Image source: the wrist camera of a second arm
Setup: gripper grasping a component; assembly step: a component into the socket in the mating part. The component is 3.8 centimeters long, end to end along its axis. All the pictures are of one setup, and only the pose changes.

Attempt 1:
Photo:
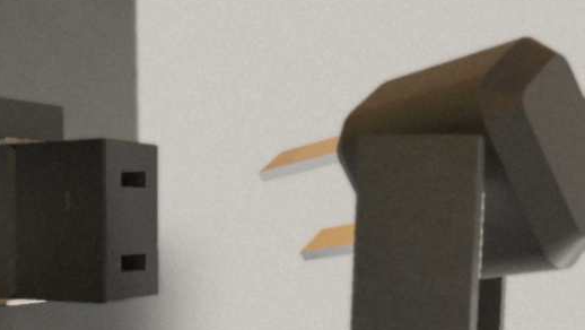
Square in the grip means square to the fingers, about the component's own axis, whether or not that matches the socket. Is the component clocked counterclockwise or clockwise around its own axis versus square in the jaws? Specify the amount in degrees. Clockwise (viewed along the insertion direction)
Counterclockwise, 26 degrees

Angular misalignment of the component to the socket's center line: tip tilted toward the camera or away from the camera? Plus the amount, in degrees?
Away, 19 degrees

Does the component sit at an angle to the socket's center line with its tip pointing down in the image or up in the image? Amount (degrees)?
Down, 9 degrees

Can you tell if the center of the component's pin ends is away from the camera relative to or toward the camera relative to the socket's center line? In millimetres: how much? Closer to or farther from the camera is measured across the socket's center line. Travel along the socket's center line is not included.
Away, 3.6 mm

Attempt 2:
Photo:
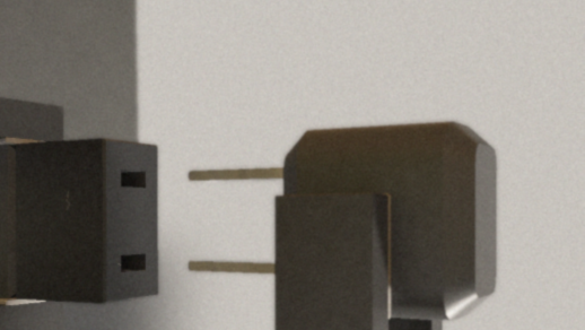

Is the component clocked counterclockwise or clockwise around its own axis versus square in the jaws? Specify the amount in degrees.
0 degrees

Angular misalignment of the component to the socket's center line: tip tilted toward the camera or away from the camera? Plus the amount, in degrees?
0 degrees

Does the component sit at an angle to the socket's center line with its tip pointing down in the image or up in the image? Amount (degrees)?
0 degrees

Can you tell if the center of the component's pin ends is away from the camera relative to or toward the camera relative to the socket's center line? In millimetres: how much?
Toward, 0.4 mm

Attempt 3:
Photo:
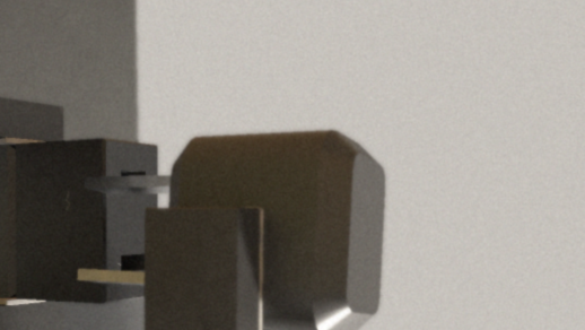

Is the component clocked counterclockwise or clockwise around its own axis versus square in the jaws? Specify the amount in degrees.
Clockwise, 7 degrees

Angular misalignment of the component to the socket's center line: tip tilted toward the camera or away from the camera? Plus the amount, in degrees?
0 degrees

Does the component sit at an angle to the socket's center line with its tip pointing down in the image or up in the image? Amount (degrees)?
Up, 1 degree

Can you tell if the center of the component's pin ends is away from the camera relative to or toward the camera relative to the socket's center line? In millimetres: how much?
Toward, 12.5 mm
